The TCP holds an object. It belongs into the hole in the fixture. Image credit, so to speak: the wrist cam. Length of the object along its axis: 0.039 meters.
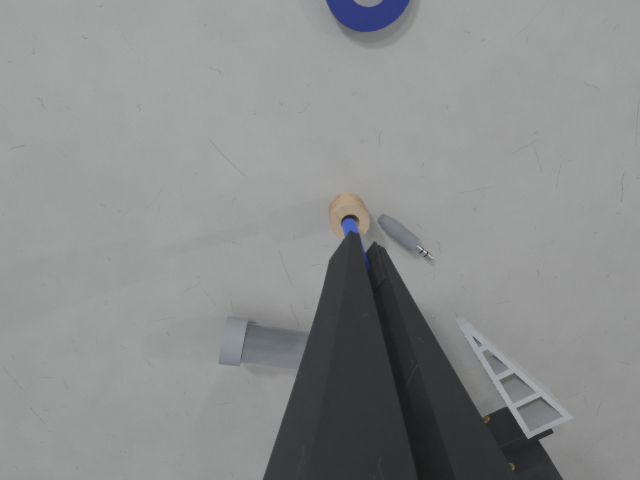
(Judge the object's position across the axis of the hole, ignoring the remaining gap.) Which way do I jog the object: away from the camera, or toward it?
away
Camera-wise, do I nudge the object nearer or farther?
farther
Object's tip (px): (349, 225)
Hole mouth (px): (350, 223)
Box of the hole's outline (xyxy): [340, 214, 359, 231]
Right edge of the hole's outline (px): (359, 220)
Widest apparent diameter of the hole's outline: 19 px
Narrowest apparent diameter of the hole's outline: 17 px
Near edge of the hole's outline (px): (348, 214)
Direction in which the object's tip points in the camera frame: [-0.04, -0.44, 0.90]
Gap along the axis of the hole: 7 mm
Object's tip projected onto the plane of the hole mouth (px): (347, 219)
